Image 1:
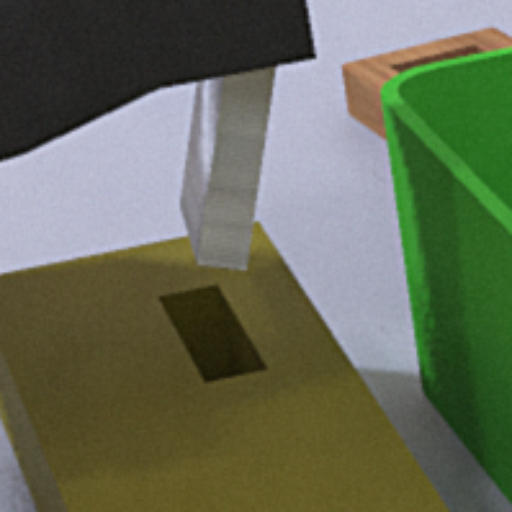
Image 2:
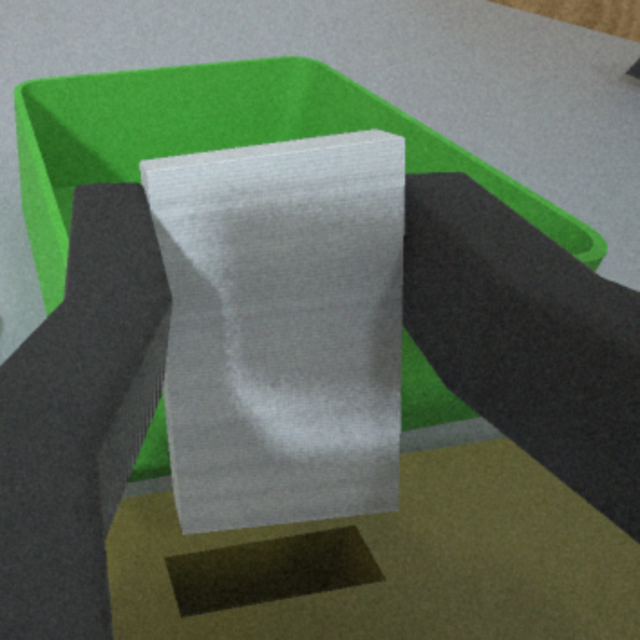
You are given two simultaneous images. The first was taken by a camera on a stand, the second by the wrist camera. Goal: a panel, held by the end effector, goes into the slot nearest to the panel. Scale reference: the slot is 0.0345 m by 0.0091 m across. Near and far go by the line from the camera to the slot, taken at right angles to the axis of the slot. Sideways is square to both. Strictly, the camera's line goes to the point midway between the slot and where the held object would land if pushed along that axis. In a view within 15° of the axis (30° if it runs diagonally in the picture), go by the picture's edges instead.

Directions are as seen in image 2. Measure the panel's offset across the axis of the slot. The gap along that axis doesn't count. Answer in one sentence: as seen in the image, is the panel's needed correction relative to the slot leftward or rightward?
Its needed correction is rightward.

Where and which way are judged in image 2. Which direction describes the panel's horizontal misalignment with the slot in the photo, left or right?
Left

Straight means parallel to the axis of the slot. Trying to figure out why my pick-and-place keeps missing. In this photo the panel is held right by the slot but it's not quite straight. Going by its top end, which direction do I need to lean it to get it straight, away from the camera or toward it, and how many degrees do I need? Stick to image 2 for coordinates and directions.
Toward the camera, 11°

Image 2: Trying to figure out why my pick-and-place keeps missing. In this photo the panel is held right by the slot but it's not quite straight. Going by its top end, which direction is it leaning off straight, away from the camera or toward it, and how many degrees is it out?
Away from the camera, 11°

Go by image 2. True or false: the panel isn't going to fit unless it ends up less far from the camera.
True

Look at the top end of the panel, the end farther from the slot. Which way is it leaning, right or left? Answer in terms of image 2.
Left

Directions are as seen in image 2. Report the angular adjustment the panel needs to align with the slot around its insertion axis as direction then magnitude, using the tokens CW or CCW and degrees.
CCW 7
